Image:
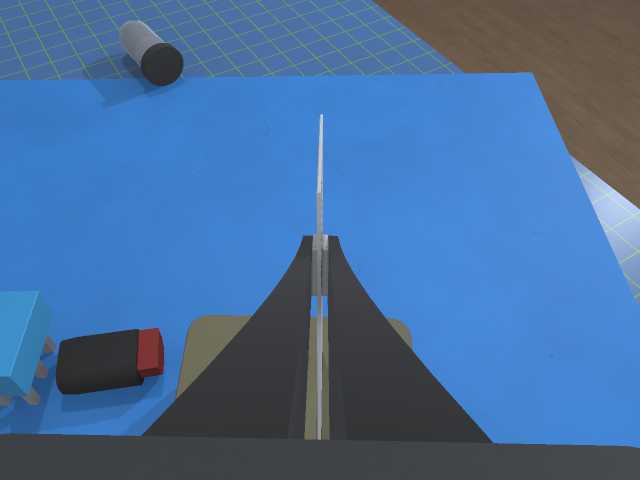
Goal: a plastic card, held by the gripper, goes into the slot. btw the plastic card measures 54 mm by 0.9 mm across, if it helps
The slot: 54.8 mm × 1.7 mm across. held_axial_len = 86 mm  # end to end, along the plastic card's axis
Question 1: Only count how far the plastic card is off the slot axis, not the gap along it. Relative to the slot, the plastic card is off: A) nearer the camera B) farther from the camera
A
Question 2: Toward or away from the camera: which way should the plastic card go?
Away from the camera
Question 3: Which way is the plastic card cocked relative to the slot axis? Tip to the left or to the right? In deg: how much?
Right, 1°
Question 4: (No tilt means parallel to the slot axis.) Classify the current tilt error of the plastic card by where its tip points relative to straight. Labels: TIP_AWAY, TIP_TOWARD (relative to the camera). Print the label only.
TIP_TOWARD
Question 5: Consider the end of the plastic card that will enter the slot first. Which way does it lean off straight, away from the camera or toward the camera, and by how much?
Toward the camera, 21°
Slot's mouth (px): (319, 399)
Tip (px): (320, 395)
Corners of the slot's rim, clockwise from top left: (318, 332), (322, 332), (320, 478), (315, 478)
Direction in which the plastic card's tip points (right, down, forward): [0.00, 0.87, 0.50]
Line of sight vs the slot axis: 23°
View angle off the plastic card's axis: 45°
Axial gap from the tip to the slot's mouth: 13.5 mm
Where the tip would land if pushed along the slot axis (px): (319, 411)
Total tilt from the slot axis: 21°
